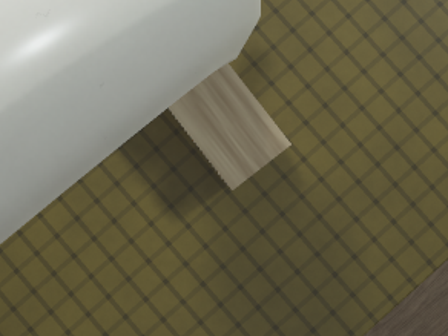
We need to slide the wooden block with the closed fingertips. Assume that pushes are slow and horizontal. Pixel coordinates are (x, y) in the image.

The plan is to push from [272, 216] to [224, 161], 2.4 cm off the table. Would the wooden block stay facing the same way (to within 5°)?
No
